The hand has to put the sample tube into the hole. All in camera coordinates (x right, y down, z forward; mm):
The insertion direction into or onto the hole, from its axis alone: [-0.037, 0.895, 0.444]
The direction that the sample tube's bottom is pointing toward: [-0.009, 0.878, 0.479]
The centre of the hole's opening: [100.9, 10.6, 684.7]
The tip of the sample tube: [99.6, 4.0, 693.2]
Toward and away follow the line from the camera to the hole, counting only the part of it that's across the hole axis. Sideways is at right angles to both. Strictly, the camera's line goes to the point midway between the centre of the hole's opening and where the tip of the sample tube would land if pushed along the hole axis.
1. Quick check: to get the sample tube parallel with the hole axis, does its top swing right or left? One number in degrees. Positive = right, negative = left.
1
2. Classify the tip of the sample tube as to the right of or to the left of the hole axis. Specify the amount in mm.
left, 3.2 mm
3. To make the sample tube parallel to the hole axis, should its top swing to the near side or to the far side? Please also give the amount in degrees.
far side, 2 degrees
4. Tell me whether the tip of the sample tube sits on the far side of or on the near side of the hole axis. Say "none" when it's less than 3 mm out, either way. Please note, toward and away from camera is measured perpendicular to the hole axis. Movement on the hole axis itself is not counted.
far side
